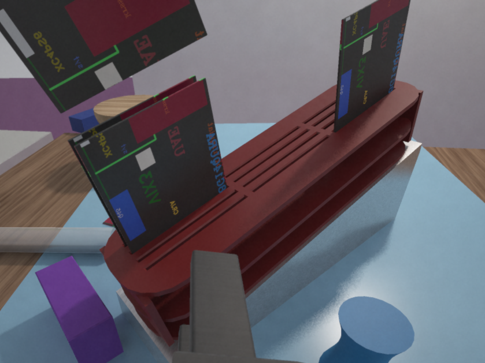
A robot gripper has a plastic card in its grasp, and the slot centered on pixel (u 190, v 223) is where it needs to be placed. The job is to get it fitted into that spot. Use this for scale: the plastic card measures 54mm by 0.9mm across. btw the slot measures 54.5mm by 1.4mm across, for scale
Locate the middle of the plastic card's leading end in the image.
(131, 75)
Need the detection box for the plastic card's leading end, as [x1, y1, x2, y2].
[64, 36, 203, 112]
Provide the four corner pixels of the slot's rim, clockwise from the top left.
(139, 258), (233, 191), (235, 192), (140, 260)
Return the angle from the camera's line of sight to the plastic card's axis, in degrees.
79
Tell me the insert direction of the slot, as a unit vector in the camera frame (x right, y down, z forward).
[0.22, 0.72, 0.66]
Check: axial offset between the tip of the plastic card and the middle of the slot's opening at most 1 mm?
No
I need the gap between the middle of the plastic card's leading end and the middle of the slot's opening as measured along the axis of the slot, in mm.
63
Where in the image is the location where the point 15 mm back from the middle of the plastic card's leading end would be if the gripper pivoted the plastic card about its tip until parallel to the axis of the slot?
(113, 24)
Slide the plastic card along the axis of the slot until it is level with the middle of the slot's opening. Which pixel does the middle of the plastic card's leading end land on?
(179, 215)
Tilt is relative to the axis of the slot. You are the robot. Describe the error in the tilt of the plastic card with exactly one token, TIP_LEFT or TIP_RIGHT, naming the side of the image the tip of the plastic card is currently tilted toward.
TIP_RIGHT
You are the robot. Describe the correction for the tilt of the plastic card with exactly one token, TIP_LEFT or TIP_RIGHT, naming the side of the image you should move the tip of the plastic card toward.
TIP_LEFT
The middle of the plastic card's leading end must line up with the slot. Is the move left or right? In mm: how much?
3 mm right
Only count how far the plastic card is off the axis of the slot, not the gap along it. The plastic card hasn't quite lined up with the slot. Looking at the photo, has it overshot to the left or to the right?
It has overshot to the left.
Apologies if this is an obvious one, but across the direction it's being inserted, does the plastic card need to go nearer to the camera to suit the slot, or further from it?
nearer
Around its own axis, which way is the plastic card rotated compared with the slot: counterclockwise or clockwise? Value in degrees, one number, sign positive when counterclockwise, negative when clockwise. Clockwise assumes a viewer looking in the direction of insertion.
-29
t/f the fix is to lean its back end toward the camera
true
